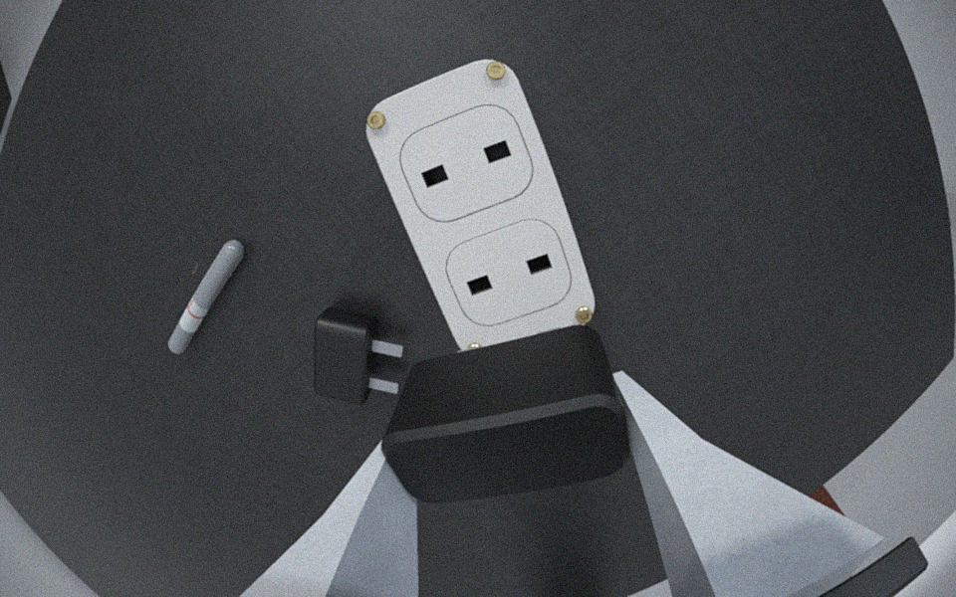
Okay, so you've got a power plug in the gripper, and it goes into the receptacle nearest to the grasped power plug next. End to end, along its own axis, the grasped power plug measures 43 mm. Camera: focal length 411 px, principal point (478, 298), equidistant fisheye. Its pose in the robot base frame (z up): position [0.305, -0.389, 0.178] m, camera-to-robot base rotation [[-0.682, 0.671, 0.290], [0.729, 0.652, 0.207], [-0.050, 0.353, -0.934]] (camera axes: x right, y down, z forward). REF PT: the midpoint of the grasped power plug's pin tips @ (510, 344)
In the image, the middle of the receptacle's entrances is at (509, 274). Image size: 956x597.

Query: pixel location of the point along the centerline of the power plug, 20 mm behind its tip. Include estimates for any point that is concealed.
(508, 389)

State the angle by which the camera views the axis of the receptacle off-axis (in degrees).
17.5

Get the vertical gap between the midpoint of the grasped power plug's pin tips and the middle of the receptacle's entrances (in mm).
37.7

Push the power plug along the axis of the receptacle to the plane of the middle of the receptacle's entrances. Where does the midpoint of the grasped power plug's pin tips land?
(507, 295)

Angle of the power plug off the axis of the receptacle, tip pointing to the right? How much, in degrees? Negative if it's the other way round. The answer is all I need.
2.6

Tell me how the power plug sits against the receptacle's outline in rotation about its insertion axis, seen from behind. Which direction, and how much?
Clockwise, 3.6 degrees

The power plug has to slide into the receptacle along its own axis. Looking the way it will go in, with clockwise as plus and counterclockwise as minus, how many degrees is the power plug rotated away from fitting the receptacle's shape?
+3.6°

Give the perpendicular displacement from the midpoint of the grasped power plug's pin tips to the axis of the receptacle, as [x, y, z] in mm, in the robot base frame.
[-5.8, -5.0, 0.0]

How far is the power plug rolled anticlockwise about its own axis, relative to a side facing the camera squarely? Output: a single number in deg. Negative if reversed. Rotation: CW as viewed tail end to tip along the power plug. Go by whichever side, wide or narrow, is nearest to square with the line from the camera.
17.9

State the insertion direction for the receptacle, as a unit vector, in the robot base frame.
[0.00, 0.00, -1.00]

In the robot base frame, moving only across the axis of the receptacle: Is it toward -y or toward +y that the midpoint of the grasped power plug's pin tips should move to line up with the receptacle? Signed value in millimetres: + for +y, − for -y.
-5.0

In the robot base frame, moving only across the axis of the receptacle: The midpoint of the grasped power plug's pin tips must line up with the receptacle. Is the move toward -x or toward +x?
-x

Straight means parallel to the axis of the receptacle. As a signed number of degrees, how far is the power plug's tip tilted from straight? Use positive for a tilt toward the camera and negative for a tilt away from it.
+3.6°

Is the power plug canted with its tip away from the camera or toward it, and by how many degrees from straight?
Tip toward the camera, 3.6°

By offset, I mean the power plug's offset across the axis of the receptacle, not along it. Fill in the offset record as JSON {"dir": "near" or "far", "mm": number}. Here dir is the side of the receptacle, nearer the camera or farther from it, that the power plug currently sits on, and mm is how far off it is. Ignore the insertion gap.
{"dir": "far", "mm": 7.6}

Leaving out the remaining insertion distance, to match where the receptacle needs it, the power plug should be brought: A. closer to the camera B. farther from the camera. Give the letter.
A
